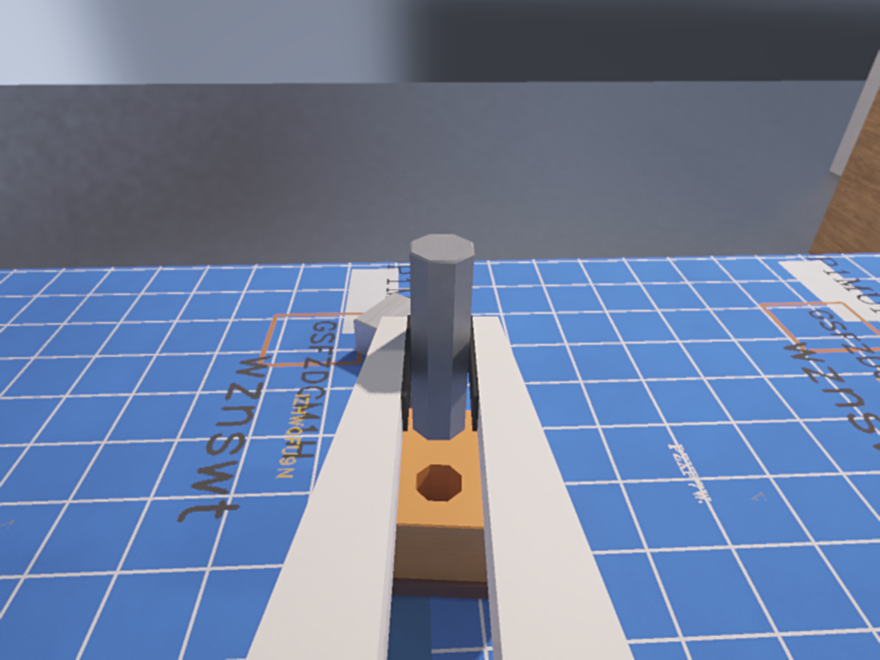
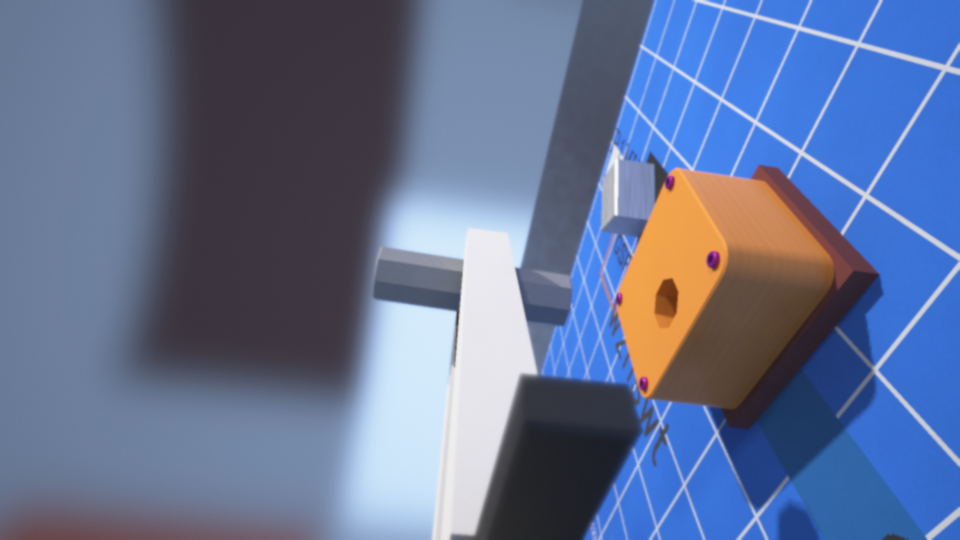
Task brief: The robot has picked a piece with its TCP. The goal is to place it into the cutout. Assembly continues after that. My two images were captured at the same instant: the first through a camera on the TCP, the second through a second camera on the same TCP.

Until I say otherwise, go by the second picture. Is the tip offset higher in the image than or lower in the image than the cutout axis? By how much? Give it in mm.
3.6 mm lower
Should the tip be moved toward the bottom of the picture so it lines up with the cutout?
No
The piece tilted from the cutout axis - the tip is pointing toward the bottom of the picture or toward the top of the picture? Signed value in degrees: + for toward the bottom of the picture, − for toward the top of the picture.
1
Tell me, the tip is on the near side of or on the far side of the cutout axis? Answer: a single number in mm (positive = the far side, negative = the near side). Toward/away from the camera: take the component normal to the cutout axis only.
-4.4
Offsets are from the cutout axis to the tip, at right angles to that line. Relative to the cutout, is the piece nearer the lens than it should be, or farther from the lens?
Nearer
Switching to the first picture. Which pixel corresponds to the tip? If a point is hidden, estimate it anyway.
x=438, y=423
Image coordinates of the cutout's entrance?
x=438, y=482
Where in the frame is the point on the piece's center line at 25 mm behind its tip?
x=439, y=354
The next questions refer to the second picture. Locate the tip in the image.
x=565, y=301
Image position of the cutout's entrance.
x=665, y=303
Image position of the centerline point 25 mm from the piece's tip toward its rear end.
x=483, y=289
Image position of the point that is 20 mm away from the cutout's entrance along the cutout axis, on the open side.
x=604, y=295
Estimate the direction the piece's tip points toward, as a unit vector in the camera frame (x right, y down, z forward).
[0.99, 0.15, 0.06]
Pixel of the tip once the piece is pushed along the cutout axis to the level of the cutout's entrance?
x=670, y=315
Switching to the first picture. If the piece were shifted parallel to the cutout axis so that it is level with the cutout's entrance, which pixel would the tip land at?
x=438, y=496
